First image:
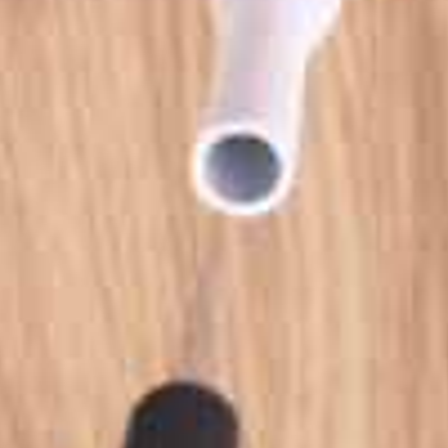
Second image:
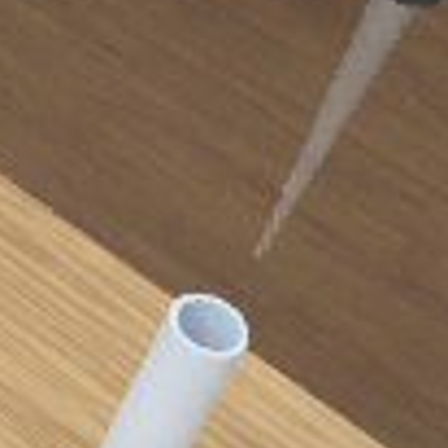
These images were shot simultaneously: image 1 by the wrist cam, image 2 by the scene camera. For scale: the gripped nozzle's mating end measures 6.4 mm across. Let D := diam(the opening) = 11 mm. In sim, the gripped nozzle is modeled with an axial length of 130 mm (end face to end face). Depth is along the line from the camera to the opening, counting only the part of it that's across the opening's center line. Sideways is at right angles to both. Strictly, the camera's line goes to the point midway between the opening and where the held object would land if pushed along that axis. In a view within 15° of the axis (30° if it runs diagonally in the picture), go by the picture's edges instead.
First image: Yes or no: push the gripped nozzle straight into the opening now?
Yes. It's lined up and straight, so push it straight in.
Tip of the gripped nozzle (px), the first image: [224, 210]
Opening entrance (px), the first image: [242, 169]
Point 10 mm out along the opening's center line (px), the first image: [237, 197]
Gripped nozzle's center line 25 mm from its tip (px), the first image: [208, 295]
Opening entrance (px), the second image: [209, 325]
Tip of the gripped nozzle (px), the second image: [258, 255]
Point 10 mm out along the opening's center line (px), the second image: [230, 284]
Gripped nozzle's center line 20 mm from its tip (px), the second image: [306, 164]
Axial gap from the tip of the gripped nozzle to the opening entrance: 17.7 mm
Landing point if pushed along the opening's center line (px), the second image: [218, 328]
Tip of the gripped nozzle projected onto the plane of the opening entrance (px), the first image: [234, 159]
